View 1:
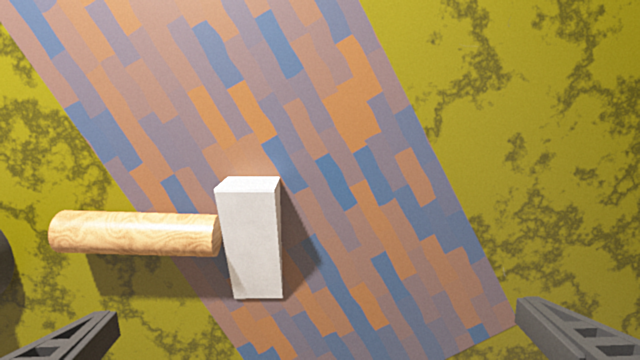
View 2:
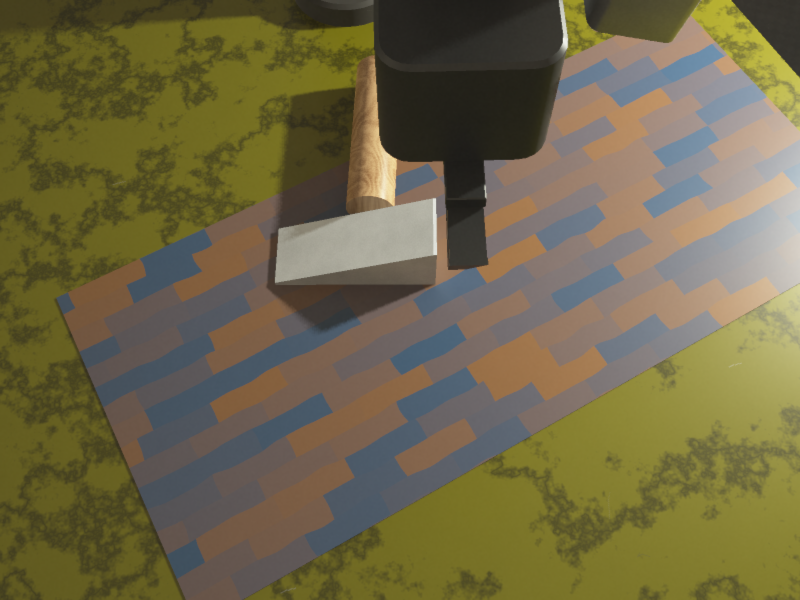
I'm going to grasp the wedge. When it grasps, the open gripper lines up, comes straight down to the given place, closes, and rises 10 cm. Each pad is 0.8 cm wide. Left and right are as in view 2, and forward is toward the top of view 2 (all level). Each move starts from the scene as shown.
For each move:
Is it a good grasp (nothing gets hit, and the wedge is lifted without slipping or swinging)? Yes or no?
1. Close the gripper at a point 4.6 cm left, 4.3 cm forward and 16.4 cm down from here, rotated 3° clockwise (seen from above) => No
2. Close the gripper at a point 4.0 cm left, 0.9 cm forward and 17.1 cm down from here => No
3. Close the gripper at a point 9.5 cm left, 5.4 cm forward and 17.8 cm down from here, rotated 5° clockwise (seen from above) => No
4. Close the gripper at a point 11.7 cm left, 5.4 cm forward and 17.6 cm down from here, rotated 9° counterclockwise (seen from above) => No
